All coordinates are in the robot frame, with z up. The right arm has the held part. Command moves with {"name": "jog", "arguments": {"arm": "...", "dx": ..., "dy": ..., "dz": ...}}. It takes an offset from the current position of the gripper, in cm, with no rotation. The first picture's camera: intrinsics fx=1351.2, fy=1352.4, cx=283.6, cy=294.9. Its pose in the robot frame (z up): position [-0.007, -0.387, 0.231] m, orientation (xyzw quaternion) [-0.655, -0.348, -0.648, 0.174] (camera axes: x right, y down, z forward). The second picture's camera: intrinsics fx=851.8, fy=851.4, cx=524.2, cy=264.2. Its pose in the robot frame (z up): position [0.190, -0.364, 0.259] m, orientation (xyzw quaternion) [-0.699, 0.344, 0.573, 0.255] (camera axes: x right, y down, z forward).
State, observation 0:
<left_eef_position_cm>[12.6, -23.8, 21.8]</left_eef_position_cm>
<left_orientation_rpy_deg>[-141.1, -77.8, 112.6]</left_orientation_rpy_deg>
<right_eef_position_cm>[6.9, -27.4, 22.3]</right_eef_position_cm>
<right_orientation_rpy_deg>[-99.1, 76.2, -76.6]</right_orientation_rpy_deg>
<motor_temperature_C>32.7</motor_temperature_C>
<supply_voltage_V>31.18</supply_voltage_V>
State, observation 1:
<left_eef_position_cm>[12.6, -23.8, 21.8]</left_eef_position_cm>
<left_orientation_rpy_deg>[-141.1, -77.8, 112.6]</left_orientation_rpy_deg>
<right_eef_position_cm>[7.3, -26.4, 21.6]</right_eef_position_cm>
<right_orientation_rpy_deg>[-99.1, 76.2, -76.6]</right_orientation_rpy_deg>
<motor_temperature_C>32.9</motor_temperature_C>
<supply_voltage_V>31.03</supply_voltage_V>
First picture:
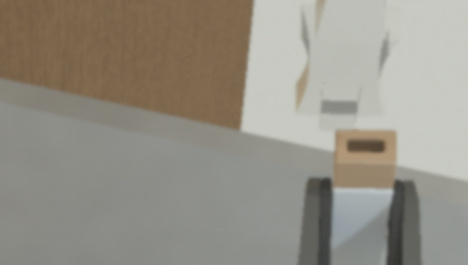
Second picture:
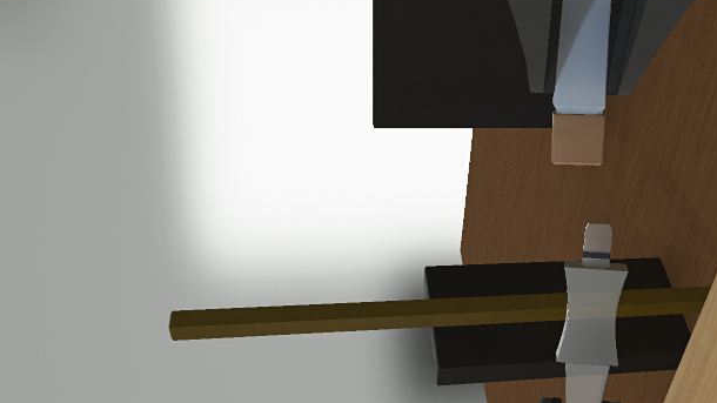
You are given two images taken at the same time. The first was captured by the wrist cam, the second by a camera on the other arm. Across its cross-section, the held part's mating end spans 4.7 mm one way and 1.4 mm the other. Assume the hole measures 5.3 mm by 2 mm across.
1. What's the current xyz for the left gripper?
[12.6, -23.8, 21.8]
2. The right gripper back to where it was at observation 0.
{"name": "jog", "arguments": {"arm": "right", "dx": -0.4, "dy": -1.0, "dz": 0.7}}
